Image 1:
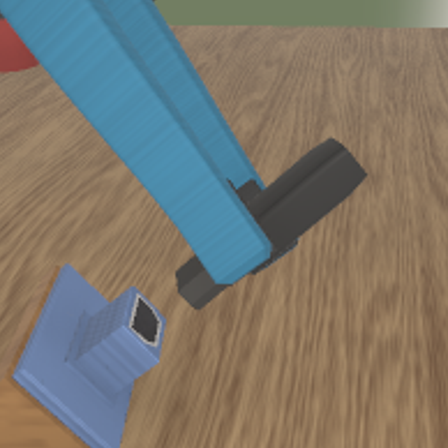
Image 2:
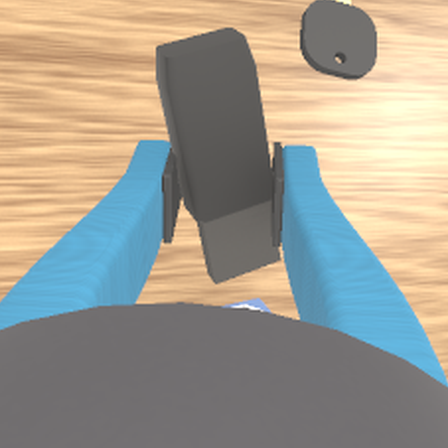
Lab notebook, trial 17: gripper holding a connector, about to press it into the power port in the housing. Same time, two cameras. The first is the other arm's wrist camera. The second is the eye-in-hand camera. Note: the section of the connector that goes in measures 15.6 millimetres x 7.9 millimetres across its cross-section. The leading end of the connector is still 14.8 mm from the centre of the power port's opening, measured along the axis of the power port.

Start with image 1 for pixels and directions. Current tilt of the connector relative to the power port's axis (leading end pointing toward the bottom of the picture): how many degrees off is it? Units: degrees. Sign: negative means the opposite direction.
4
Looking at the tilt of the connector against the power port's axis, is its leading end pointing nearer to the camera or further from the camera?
Nearer
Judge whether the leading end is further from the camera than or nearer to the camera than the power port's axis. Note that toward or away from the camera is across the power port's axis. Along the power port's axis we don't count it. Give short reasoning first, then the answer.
Image 1: leading end at (186, 292), power port at (146, 322)
Image 2: leading end at (242, 264), power port at (230, 321)
Let g be the gap along the axis, d the offset away from image 1's camera, and s the offset downward in image 1
s ≈ 0.1 mm
In image 1 it looks 12.5 mm out along the axis: 0.91 g + 0.42 d = 12.5
In image 2 it looks 2.3 mm across the axis (right is positive): -1.0 d - 0.07 s = 2.3
Solving: g = 14.8 mm, d = -2.3 mm
=> Nearer
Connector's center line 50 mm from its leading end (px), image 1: (344, 159)
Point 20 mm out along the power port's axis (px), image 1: (204, 279)
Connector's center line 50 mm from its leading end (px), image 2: (201, 48)
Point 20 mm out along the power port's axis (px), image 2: (232, 243)
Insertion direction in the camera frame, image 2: [-0.04, 0.92, 0.39]
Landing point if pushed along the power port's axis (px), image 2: (240, 320)
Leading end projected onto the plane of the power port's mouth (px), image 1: (143, 324)
